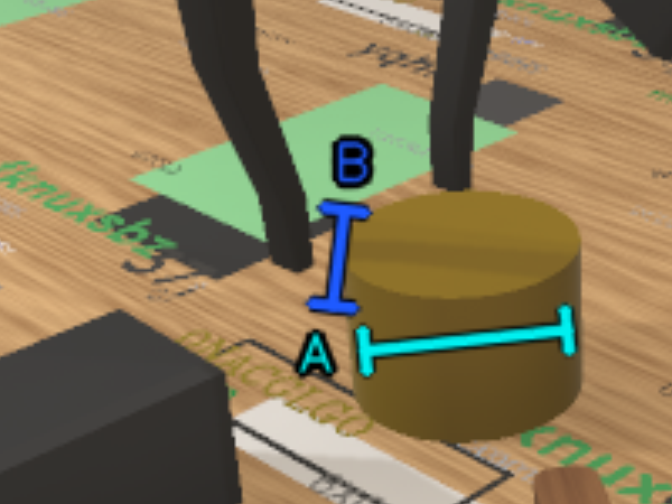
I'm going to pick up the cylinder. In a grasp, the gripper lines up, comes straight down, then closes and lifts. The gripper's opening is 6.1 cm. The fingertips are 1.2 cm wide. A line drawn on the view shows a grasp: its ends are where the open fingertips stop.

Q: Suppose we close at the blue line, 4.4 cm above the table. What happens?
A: It slips out as the fingers close.
